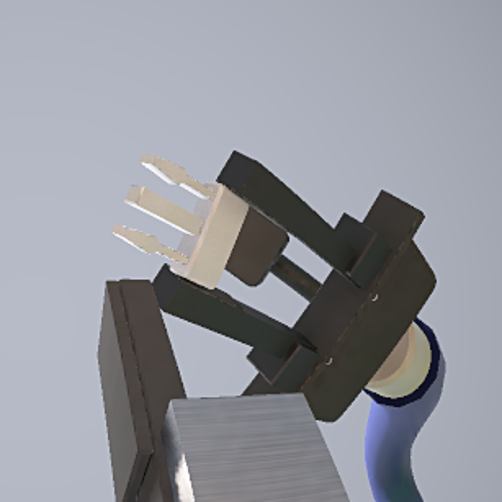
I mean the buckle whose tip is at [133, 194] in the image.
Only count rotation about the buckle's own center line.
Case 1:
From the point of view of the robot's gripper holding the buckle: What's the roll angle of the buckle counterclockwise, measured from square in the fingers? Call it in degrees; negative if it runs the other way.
-14

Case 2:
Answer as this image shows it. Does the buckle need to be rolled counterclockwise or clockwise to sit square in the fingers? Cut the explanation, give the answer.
clockwise

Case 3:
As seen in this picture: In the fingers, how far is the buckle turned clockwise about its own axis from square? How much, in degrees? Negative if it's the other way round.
-14
